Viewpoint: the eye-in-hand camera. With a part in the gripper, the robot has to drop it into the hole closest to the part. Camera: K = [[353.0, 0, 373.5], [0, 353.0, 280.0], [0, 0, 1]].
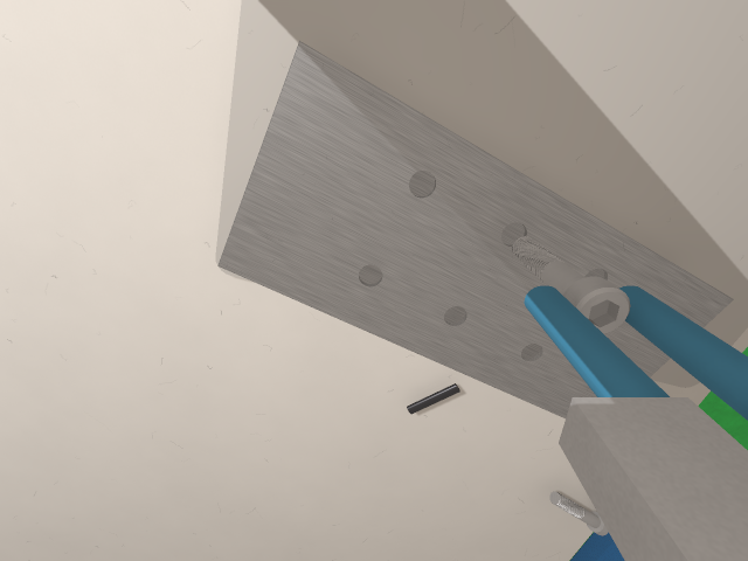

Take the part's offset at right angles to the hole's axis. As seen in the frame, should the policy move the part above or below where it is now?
Above
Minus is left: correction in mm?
-2 mm
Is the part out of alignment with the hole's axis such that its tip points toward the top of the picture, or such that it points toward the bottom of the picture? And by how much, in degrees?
Down, 1 degree
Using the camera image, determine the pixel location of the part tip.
[522, 246]
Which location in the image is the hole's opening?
[514, 234]
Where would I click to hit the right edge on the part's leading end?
[533, 246]
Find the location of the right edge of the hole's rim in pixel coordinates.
[526, 234]
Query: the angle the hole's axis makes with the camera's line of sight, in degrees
28 degrees
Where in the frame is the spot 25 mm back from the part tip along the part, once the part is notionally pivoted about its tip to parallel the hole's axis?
[548, 269]
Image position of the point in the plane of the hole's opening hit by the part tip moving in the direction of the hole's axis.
[516, 241]
